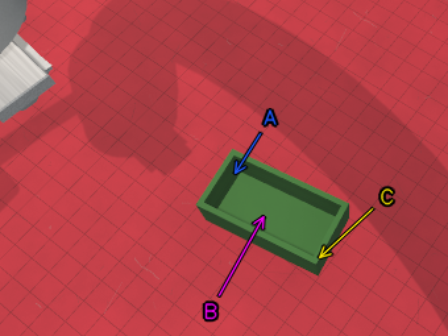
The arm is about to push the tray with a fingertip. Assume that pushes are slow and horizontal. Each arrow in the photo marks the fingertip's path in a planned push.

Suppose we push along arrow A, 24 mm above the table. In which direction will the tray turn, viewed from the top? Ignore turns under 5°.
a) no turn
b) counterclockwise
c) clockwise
b
